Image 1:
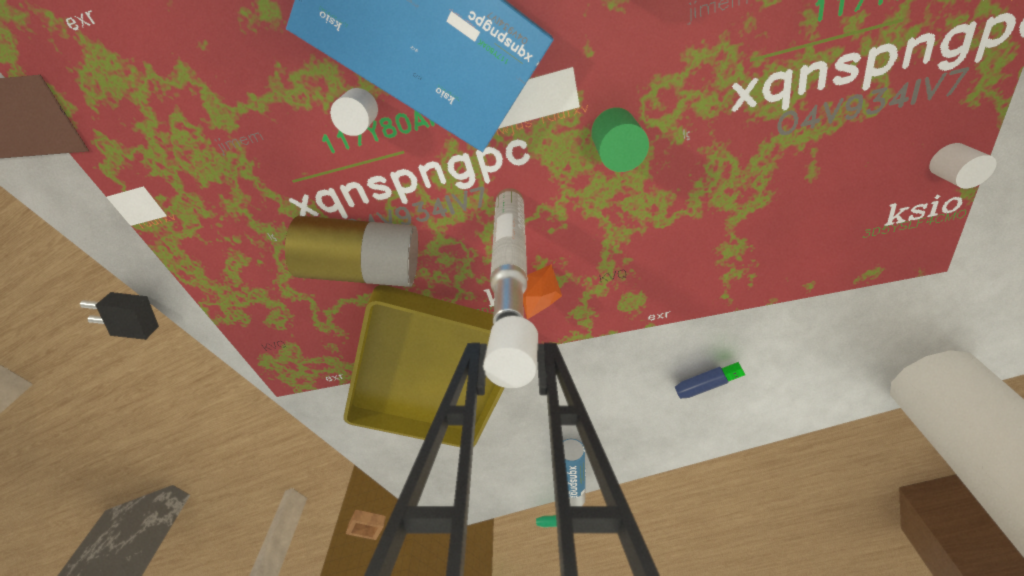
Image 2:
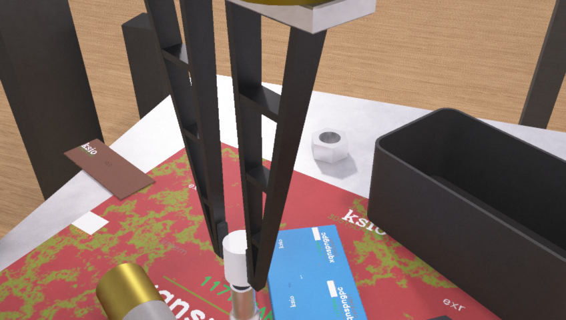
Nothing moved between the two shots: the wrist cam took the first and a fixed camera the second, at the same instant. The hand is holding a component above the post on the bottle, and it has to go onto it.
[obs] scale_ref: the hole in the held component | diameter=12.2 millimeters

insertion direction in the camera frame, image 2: [0.00, 0.81, 0.58]
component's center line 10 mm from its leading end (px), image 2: (243, 255)
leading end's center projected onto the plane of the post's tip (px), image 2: (244, 285)
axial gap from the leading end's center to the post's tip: 7.2 mm
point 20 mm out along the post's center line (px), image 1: (508, 361)
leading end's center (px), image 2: (244, 274)
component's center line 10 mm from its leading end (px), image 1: (511, 353)
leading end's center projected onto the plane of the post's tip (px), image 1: (514, 321)

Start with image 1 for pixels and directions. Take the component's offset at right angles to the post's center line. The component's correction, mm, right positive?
-2.1 mm

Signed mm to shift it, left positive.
2.1 mm

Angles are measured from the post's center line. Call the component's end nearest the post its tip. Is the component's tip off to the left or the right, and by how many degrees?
The right, 5°

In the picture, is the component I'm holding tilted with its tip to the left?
No
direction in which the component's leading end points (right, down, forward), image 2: [-0.01, 0.88, 0.47]
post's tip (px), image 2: (242, 282)

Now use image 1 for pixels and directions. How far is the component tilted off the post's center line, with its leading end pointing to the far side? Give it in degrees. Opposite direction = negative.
5

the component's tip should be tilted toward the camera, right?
yes
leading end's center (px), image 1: (514, 335)
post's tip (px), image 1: (508, 321)
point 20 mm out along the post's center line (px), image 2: (239, 250)

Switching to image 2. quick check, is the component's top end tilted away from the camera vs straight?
yes

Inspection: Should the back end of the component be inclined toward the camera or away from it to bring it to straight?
The back end should be inclined 7° toward the camera.
